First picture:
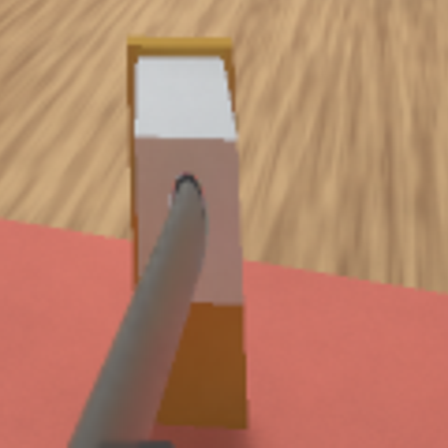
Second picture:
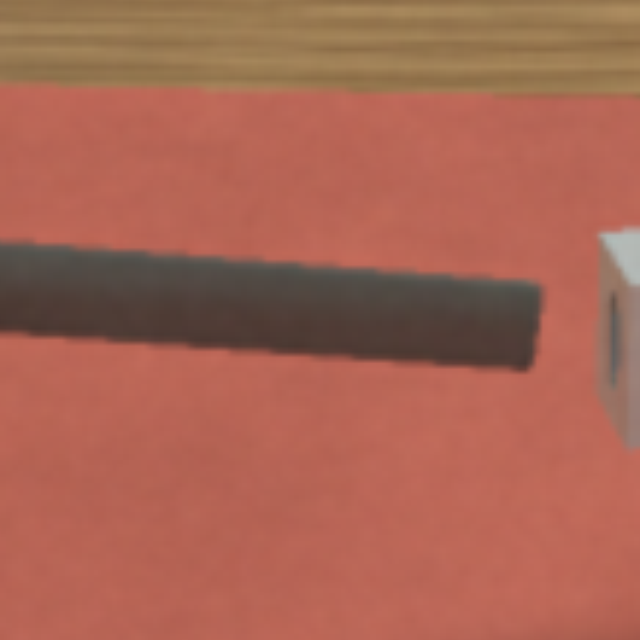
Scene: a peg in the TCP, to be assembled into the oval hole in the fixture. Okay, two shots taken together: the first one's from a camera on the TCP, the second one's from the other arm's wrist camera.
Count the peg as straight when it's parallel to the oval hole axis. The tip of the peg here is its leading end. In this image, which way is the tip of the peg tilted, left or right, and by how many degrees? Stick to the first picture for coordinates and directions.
Right, 8.4 degrees
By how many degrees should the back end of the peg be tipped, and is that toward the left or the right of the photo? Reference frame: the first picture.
8.4°, toward the right.
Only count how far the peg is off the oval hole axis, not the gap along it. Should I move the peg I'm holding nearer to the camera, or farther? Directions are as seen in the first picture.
I should move it farther.
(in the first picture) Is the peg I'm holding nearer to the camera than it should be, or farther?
It's nearer than it should be.
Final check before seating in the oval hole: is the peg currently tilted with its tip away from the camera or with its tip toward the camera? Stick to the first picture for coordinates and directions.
It is tilted with its tip 7.1° away from the camera.
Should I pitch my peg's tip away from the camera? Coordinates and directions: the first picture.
No.
